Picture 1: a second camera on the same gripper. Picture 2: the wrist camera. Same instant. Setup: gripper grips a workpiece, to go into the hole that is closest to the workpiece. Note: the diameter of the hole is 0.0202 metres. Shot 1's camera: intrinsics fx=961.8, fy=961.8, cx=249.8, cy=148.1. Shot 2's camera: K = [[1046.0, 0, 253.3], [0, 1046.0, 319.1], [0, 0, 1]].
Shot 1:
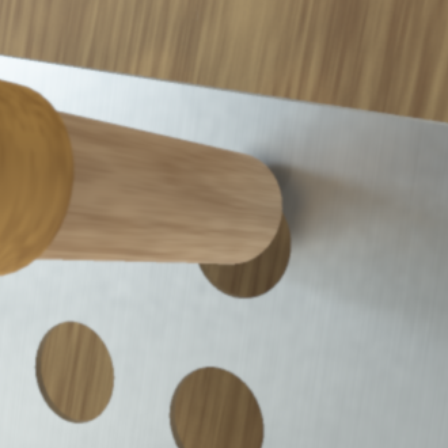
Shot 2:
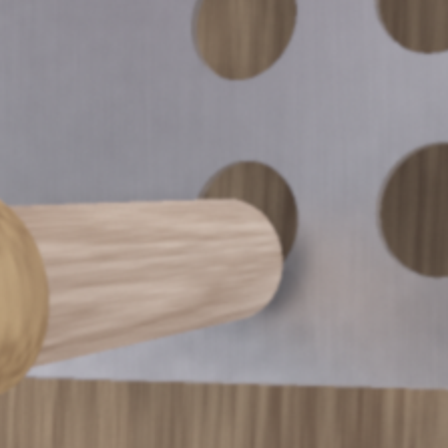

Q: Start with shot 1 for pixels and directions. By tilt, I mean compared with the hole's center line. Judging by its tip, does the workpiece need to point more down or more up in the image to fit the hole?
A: up

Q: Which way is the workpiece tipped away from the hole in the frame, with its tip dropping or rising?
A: dropping

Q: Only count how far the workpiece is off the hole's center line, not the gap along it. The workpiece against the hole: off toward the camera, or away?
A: toward the camera

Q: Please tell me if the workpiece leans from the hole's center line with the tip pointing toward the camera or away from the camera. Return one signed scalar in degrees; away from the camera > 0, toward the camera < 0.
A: 2

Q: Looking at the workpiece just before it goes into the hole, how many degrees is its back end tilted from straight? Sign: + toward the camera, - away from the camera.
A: +2°
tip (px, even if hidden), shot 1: [236, 208]
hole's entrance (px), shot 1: [240, 242]
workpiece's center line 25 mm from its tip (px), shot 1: [155, 198]
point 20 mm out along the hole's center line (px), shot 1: [178, 252]
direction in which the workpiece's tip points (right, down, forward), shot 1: [0.48, 0.12, 0.87]
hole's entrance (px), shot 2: [243, 221]
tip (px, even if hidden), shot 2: [233, 259]
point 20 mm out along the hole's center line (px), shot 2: [175, 210]
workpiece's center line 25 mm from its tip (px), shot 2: [143, 271]
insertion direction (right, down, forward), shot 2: [0.49, 0.00, 0.87]
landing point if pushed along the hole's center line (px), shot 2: [243, 260]
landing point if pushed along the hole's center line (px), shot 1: [246, 207]
